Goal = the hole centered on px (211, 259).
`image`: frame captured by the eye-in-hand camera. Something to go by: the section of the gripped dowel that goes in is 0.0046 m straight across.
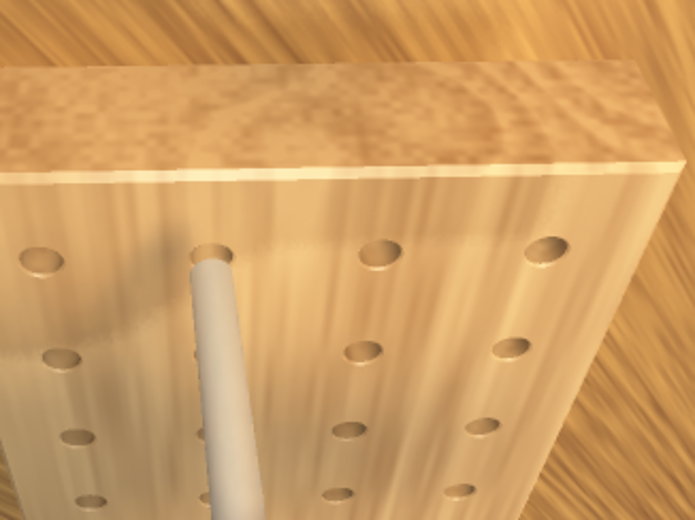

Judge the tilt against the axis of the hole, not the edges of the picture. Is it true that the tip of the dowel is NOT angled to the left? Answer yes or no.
no
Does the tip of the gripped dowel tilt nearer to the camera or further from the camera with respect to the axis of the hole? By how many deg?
further, 5°
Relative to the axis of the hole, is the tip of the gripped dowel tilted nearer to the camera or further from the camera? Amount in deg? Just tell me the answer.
further, 5°
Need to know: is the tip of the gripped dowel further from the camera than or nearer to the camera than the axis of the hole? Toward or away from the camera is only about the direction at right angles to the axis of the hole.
nearer
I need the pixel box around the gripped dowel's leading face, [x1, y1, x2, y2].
[189, 258, 232, 289]
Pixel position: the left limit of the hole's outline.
(190, 259)
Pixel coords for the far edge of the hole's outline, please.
(211, 272)
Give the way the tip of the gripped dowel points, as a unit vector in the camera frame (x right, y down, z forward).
[-0.11, -0.65, 0.75]
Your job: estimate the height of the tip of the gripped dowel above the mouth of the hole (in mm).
16.6 mm
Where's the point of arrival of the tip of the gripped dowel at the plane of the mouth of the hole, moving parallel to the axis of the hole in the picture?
(208, 167)
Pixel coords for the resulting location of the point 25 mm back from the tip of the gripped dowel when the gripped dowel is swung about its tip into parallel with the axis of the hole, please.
(215, 488)
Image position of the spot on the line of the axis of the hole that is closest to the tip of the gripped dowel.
(213, 364)
